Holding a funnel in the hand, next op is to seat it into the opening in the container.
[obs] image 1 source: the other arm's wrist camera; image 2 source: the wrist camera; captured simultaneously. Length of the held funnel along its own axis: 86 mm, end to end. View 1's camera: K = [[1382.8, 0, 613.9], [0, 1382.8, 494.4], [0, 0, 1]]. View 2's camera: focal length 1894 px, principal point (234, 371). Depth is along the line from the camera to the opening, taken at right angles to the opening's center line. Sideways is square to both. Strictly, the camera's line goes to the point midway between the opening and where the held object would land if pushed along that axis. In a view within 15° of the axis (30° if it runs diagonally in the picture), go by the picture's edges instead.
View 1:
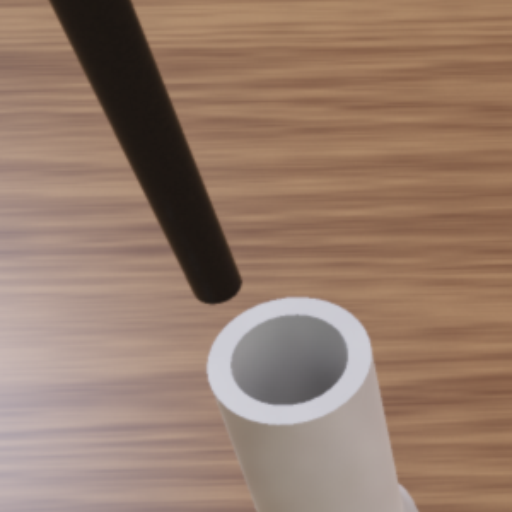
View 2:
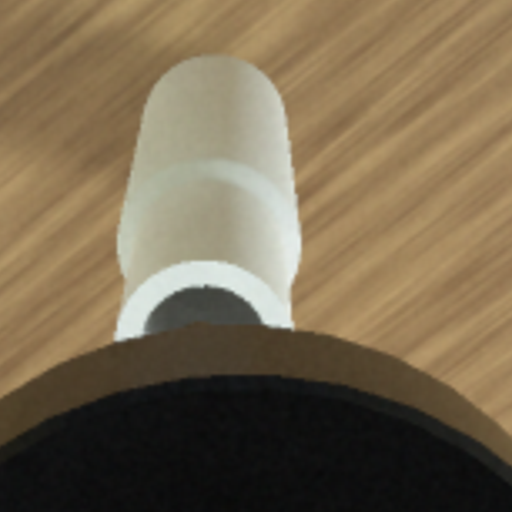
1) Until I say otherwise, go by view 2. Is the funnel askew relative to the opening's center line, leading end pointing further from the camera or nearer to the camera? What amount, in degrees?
further, 3 deg

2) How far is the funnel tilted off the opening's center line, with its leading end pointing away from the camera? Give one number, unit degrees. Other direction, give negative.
3

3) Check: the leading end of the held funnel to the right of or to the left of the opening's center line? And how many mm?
left, 0.5 mm

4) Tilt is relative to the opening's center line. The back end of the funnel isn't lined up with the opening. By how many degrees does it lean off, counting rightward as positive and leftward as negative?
+2°

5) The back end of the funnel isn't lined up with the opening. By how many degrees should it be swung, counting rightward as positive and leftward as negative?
-2°

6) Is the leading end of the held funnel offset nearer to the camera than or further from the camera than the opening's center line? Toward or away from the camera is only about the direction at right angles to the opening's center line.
nearer

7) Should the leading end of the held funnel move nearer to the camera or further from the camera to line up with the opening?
further
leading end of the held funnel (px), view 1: (217, 285)
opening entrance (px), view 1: (289, 358)
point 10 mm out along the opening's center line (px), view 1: (274, 303)
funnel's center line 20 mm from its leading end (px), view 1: (155, 144)
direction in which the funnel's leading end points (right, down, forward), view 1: [0.05, 0.53, 0.85]
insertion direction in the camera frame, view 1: [-0.02, 0.55, 0.84]
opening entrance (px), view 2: (204, 346)
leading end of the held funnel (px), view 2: (199, 347)
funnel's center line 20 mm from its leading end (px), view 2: (205, 408)
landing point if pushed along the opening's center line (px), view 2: (202, 290)
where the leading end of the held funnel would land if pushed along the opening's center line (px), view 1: (252, 393)
